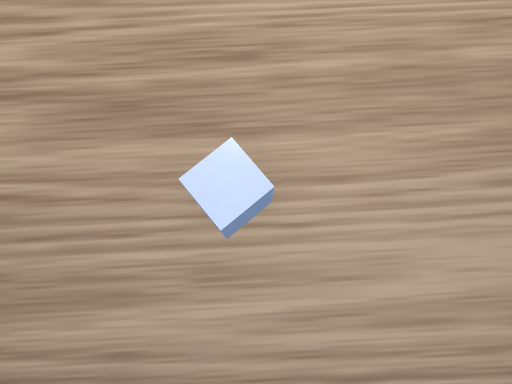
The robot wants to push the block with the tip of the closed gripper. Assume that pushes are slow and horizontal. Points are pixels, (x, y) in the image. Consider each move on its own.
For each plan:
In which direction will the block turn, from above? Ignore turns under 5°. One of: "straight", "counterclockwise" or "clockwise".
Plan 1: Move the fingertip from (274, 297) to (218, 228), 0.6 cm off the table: clockwise
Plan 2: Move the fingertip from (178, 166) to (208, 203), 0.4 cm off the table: counterclockwise
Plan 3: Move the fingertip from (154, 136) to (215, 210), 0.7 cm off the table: counterclockwise
